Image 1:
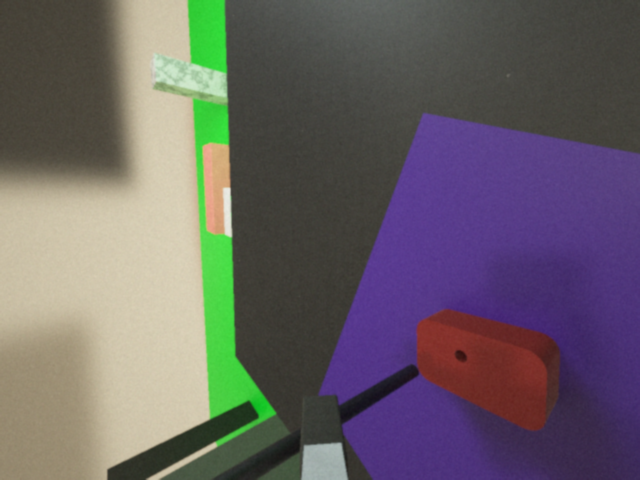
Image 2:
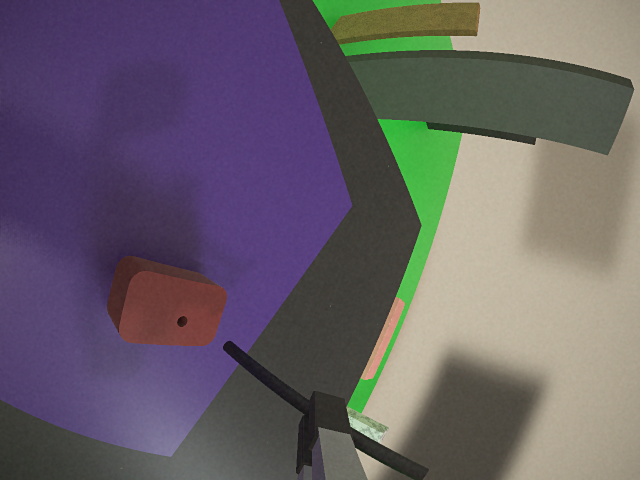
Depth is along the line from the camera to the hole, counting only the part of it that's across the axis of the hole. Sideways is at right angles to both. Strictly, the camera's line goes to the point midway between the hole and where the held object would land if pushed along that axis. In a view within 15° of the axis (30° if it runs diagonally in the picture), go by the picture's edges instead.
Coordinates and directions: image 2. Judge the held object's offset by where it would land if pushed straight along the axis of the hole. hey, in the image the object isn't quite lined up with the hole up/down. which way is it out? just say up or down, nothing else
up
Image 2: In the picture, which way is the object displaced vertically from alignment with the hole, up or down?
Up
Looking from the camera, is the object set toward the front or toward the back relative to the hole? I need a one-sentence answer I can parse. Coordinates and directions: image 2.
It is set toward the back.
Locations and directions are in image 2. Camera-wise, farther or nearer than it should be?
Farther
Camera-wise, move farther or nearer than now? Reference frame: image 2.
Nearer
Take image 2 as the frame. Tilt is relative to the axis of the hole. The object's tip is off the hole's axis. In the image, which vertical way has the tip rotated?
Up
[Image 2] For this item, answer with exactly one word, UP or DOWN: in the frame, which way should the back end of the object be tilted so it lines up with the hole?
UP
